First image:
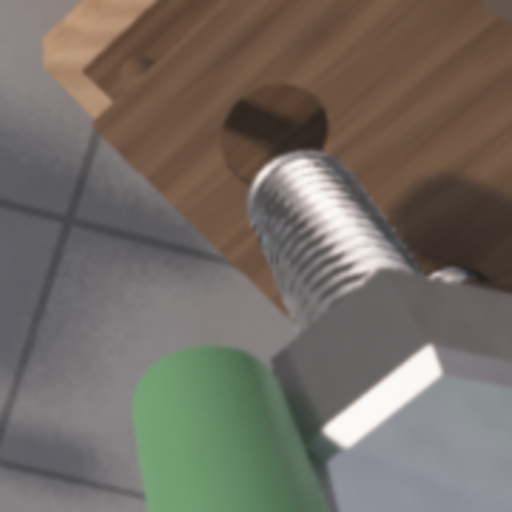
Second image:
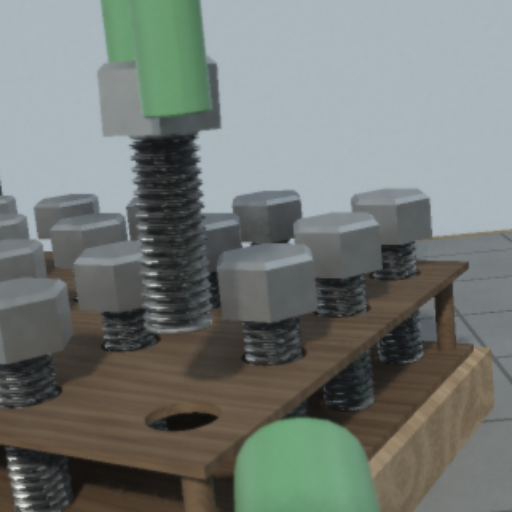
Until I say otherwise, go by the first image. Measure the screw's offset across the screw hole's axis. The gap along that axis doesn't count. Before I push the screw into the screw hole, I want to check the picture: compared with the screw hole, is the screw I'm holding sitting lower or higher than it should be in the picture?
lower
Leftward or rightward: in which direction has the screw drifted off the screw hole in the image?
Leftward
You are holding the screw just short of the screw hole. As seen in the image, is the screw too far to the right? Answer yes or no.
No
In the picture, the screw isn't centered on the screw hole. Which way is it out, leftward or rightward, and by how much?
Leftward, 0.9 mm
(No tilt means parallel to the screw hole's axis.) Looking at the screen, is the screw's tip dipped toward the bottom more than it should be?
No
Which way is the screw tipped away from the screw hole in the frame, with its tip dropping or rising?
rising
